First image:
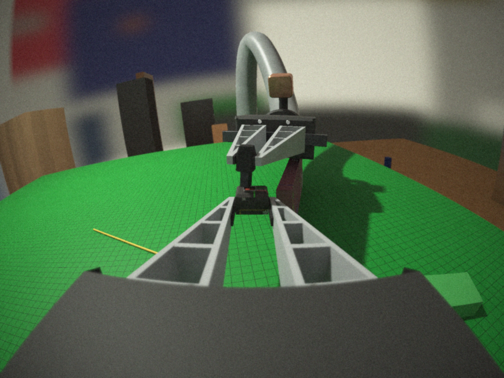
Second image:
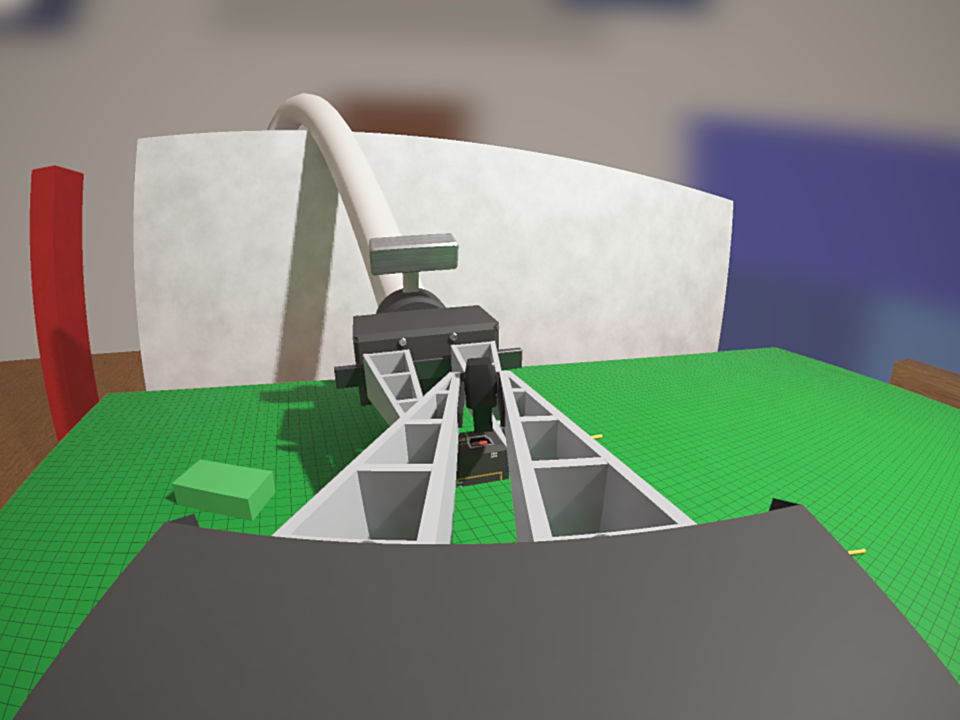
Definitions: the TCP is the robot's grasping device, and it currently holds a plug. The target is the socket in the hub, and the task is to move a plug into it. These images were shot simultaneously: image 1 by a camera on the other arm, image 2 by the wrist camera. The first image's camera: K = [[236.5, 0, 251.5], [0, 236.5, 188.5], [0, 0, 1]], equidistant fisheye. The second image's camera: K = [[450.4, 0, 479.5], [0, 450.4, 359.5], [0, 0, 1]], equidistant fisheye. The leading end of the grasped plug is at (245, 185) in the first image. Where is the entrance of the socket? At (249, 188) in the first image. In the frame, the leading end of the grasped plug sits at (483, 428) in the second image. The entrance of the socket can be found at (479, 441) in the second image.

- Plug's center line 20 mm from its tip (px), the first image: (246, 159)

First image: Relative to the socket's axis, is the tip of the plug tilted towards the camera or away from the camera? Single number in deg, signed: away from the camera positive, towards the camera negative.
-1.6

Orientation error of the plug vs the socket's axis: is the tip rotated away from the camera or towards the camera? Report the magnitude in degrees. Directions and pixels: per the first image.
1.6 degrees towards

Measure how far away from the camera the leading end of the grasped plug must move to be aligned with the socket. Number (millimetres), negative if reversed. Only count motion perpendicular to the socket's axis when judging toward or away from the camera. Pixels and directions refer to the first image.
4.0
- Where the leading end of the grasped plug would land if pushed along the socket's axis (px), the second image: (483, 436)
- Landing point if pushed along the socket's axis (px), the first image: (245, 190)
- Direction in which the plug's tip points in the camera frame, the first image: [-0.04, 0.94, 0.34]
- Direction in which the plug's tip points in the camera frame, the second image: [0.07, 0.95, 0.31]

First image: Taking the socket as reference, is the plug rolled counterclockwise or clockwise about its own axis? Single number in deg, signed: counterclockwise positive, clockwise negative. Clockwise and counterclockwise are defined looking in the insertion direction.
-14.4
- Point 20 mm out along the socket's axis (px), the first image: (249, 162)
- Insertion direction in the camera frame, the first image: [0.00, 0.93, 0.37]
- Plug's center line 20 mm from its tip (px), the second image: (480, 385)
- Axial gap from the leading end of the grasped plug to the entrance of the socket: 3.5 mm
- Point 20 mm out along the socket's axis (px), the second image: (477, 396)
